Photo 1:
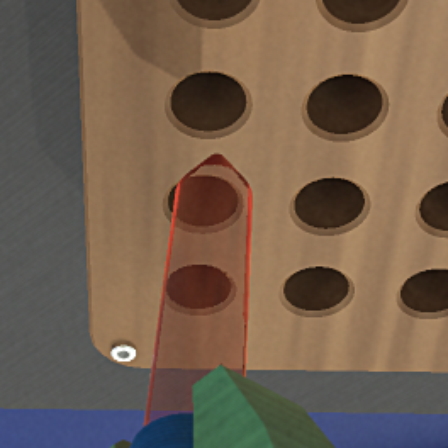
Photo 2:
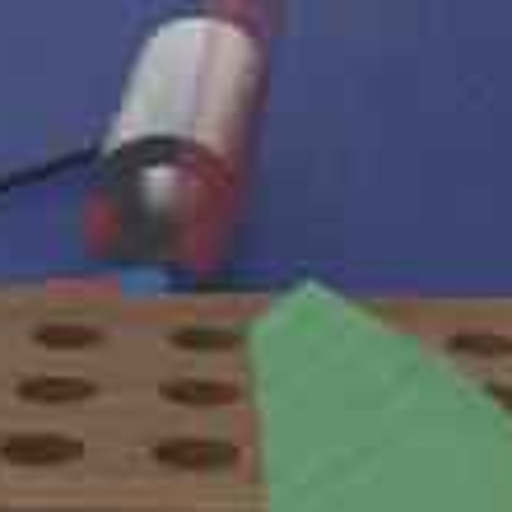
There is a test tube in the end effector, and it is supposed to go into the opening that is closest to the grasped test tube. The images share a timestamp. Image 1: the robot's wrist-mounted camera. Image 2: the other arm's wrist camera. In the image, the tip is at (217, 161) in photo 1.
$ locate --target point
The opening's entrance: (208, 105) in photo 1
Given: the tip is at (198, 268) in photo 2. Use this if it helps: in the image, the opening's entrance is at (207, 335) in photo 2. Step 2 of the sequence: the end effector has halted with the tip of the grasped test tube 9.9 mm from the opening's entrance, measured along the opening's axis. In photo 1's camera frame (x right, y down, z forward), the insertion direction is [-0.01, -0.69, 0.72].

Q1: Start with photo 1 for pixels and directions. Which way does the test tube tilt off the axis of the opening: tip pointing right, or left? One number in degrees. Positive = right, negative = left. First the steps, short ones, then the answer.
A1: Tip at (217, 161)
30 mm back along its center line: (204, 307)
If it were straight, that would be at (223, 342)
The difference has a component of 17.7 px left
At about 9.19 px/mm, that's 17.7 / 9.19 = 1.9 mm
Its tail end leans asin(1.9 / 30) = 4° that way, so its tip points right
Answer: 4
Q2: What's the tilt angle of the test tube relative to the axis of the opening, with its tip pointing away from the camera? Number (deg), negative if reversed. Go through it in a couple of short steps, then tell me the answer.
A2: If it were straight, the test tube would be seen about 42° from end-on
It's seen about 32° from end-on
Its tail end leans 42 - 32 = 10° towards the camera, so its tip points away from the camera
Answer: 10
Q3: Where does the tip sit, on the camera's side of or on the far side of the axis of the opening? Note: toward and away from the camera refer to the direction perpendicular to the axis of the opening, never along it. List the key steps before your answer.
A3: Photo 1: tip at (217, 161), opening at (208, 105)
Photo 2: tip at (198, 268), opening at (207, 335)
Let g be the gap along the axis, d the offset away from photo 1's camera, and s the offset to the right in photo 1
s ≈ 0.9 mm
In photo 1 it looks 7.1 mm out along the axis: 0.63 g + 0.78 d = 7.1
In photo 2 it looks 8.8 mm out along the axis: 0.93 g - 0.01 d - 0.36 s = 8.8
Solving: g = 9.8 mm, d = 1.2 mm
Answer: Far side
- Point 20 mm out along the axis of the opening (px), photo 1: (211, 209)
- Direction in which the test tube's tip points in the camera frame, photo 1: [0.06, -0.55, 0.83]
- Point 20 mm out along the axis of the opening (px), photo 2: (207, 192)
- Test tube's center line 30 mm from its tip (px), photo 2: (239, 47)
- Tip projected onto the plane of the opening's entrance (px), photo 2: (199, 338)
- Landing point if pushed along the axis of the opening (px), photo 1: (215, 112)
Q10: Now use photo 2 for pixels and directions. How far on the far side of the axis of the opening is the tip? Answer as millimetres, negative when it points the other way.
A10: -0.9
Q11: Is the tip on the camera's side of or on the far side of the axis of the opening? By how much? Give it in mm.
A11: Camera's side, 0.9 mm
